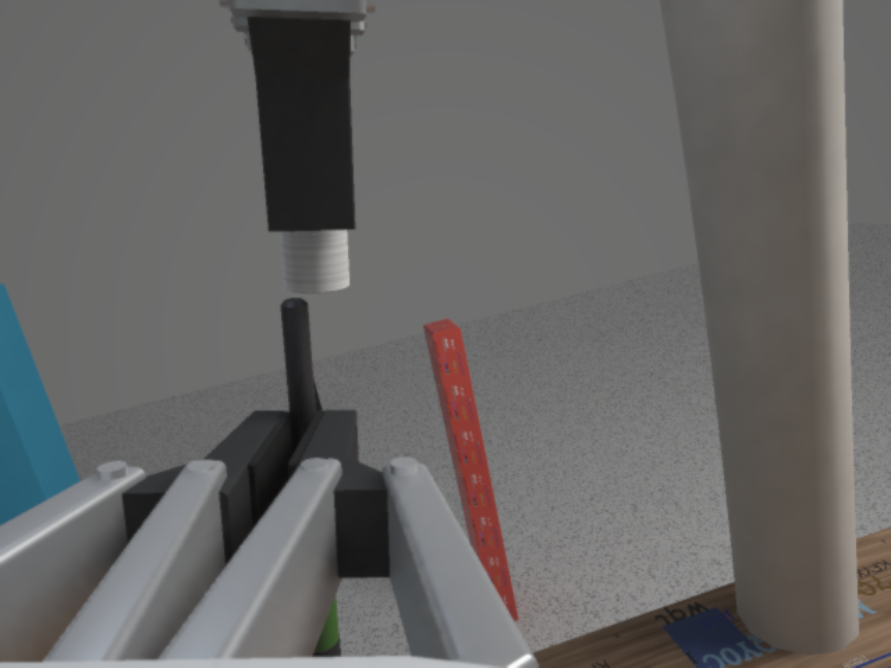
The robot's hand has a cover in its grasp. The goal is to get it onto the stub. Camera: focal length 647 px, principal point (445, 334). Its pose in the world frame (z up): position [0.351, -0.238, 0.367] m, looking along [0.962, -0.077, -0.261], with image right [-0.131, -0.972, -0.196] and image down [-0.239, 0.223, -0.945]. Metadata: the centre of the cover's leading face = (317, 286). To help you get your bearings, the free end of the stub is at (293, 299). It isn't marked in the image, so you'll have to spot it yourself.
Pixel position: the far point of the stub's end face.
(293, 297)

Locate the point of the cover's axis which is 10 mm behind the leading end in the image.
(314, 240)

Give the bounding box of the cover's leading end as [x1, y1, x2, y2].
[284, 280, 349, 293]

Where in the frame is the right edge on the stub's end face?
(303, 299)

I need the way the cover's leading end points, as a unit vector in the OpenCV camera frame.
[0.01, 0.96, 0.29]

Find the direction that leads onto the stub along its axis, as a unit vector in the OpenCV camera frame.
[0.01, 0.96, 0.29]

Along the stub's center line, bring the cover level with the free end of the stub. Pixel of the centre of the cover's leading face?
(318, 294)

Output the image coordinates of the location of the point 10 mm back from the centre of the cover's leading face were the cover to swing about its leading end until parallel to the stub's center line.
(314, 240)

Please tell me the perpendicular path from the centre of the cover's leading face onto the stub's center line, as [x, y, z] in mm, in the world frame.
[-3.9, 4.8, 0.7]

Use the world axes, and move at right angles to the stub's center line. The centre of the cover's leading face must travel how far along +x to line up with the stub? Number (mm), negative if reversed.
-3.9

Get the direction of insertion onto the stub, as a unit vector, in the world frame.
[0.04, 0.18, -0.98]

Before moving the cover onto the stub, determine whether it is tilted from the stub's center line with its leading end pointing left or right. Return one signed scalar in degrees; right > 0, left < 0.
0

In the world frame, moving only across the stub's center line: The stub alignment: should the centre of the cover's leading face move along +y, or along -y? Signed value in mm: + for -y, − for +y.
-4.8

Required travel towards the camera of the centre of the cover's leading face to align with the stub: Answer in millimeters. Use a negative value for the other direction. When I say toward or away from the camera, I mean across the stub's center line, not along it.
+3.4

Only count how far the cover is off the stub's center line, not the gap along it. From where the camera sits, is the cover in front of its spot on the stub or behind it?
behind

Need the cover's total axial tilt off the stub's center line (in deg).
0
